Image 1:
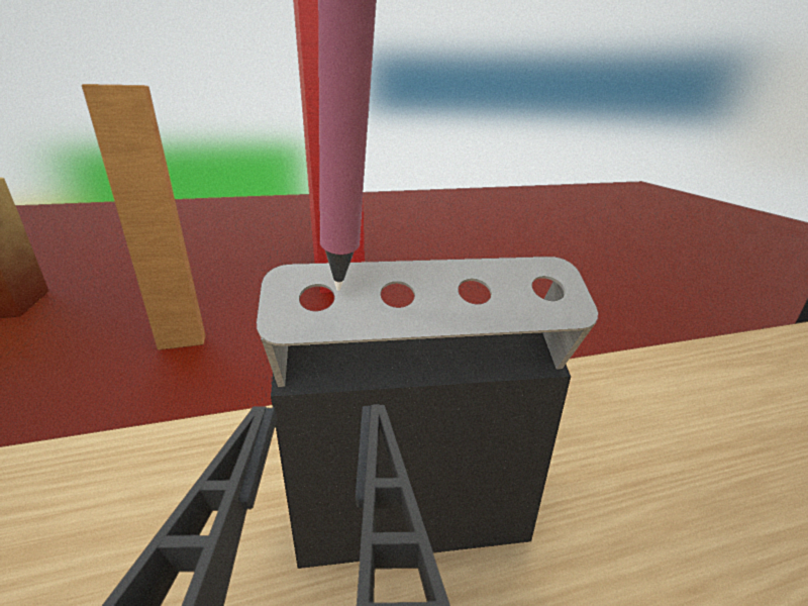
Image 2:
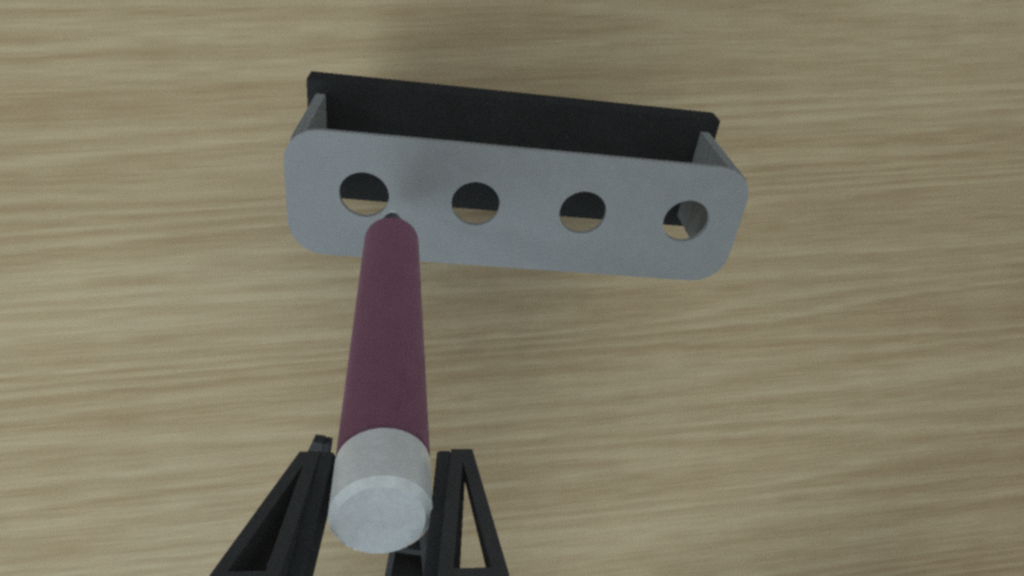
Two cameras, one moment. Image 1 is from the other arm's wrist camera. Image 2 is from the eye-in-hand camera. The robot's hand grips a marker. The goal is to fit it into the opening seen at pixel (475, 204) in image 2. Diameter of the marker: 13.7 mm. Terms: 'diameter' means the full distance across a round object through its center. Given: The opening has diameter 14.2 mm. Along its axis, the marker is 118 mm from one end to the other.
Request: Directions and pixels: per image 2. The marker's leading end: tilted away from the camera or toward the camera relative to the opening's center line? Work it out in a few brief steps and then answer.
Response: If it were straight, the marker would be seen about 28° from end-on
It's seen about 20° from end-on
Its rear end leans 28 - 20 = 8° toward the camera, so its leading end points away from the camera
Answer: away
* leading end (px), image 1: (338, 289)
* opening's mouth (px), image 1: (397, 294)
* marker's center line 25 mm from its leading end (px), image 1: (340, 235)
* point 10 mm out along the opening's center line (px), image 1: (399, 277)
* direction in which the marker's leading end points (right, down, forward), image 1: [-0.13, 0.72, 0.68]
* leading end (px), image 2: (392, 212)
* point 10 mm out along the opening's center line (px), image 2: (475, 220)
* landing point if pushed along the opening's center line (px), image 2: (394, 202)
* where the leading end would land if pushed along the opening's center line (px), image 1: (339, 299)
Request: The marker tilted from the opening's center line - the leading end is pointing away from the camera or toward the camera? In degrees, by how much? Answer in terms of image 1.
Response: 8 degrees toward
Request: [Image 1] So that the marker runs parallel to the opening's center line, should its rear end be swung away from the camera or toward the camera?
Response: toward
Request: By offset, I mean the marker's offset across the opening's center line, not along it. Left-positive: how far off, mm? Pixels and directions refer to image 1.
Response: 23.4 mm
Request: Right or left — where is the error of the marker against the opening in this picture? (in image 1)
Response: Left
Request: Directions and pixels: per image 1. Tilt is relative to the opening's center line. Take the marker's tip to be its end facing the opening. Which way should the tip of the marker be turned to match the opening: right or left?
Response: Right
